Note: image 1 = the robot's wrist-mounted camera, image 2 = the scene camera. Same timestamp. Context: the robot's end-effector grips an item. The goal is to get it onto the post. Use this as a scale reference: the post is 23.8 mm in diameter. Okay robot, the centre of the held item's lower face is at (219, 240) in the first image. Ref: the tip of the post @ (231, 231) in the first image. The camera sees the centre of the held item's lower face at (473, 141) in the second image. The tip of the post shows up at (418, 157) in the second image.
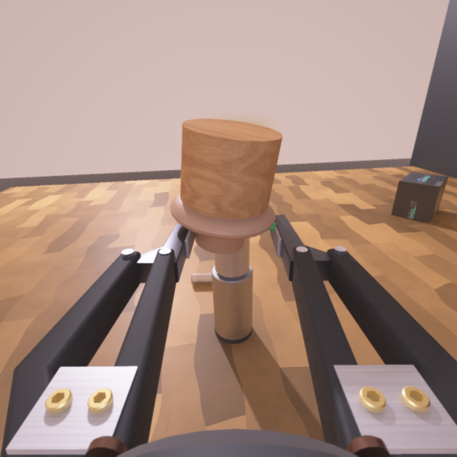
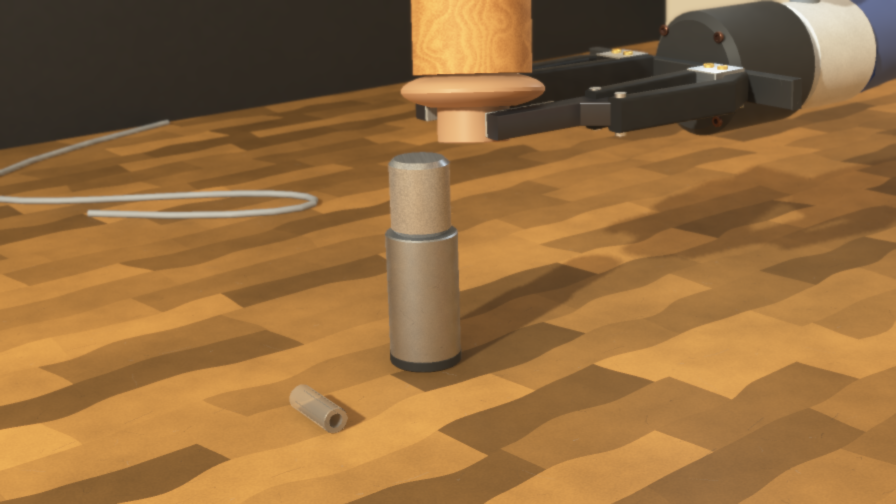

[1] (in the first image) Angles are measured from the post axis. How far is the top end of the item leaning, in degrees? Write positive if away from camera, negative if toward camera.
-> -6°
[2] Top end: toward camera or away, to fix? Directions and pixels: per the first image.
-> away
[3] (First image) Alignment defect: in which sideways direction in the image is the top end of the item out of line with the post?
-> Right
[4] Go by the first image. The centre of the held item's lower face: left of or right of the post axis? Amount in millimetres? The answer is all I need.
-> 7.2 mm left
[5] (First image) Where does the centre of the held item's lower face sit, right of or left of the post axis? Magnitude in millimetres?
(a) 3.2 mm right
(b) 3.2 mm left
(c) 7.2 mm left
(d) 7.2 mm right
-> c
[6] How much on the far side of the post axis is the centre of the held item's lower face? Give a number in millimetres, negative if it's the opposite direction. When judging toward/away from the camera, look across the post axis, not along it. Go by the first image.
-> -21.3
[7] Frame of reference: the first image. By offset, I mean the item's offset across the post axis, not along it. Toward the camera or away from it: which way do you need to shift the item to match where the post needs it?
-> Away
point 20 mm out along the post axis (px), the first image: (230, 202)
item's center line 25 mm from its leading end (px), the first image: (224, 200)
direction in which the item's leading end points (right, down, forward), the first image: [-0.11, 0.86, 0.50]
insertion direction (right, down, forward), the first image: [0.02, 0.91, 0.41]
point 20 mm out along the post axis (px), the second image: (416, 106)
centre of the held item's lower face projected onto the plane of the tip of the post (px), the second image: (474, 152)
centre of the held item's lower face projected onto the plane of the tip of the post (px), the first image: (220, 247)
